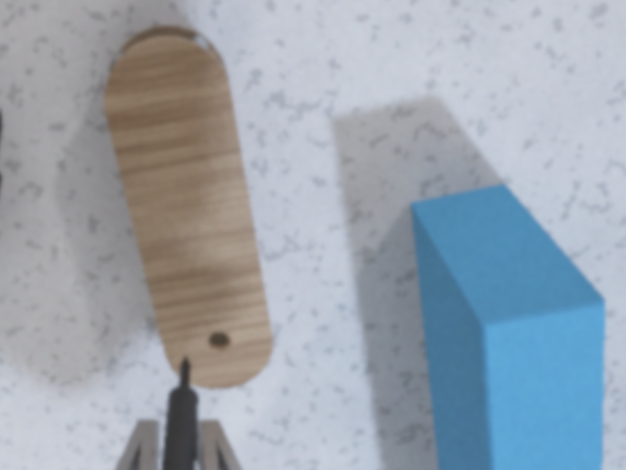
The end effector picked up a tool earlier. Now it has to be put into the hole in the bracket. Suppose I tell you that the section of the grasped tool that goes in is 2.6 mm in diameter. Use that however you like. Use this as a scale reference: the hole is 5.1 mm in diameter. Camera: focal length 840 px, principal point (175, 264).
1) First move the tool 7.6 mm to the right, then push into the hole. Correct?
No. Swing the tool's back end 2.8° to the right, pivoting on its tip. Then make that move, and guide it straight in.
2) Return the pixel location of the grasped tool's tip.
(186, 355)
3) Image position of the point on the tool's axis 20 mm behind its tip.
(182, 411)
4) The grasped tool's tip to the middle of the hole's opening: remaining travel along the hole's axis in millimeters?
6.1 mm
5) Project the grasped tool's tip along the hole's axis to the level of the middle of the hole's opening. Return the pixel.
(185, 340)
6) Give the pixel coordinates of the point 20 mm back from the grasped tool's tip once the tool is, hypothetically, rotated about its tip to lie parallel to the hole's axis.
(187, 412)
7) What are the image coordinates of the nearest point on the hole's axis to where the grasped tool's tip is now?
(220, 357)
